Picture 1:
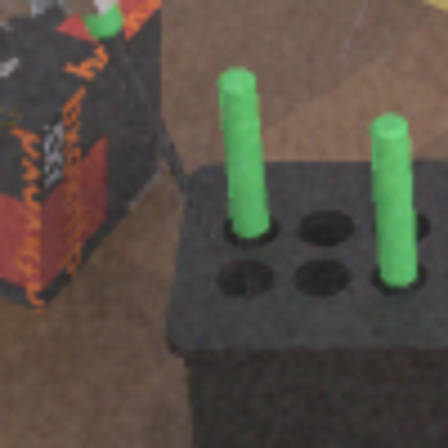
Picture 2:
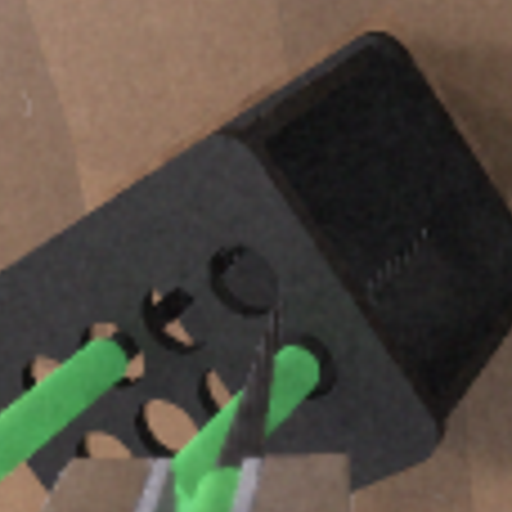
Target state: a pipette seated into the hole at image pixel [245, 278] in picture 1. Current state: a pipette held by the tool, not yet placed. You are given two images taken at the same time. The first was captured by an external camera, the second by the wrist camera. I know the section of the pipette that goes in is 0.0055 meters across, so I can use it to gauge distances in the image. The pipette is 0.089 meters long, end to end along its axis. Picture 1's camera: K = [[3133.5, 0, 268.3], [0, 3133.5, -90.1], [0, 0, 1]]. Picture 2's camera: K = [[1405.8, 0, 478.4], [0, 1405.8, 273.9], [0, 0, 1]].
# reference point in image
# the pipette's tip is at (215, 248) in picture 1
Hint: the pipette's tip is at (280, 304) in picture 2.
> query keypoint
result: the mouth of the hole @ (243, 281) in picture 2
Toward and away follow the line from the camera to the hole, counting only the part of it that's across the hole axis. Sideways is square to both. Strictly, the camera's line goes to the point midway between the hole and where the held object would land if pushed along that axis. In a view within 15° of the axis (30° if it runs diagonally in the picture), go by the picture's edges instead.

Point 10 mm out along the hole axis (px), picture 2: (208, 311)
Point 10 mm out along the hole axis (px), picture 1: (241, 238)
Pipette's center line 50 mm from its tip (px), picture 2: (232, 488)
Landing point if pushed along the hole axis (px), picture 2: (291, 294)

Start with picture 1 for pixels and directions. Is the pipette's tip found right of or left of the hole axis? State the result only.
Left

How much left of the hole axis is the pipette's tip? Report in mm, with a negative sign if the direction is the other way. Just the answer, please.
+5.2
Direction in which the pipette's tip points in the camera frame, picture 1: [0.39, 0.85, 0.35]

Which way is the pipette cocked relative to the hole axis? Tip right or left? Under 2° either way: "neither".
Right
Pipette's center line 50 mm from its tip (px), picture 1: (110, 35)
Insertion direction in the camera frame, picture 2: [0.34, -0.41, 0.84]

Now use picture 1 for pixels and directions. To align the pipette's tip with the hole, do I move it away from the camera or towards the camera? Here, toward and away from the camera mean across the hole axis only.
Towards
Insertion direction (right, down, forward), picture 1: [0.07, 0.83, 0.55]
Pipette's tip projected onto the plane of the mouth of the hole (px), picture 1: (217, 261)
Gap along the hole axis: 3.5 mm

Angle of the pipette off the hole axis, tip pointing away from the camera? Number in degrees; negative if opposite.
-12

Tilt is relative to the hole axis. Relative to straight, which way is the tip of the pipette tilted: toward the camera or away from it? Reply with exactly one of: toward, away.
toward

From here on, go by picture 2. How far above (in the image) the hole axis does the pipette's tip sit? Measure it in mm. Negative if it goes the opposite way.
-6.1

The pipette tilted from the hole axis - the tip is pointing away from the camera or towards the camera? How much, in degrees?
Away, 18°
